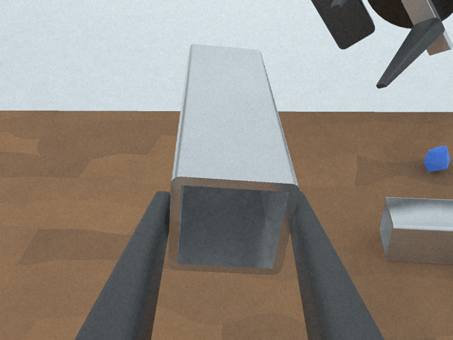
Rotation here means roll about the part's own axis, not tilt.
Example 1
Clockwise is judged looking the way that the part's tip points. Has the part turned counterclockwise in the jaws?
no
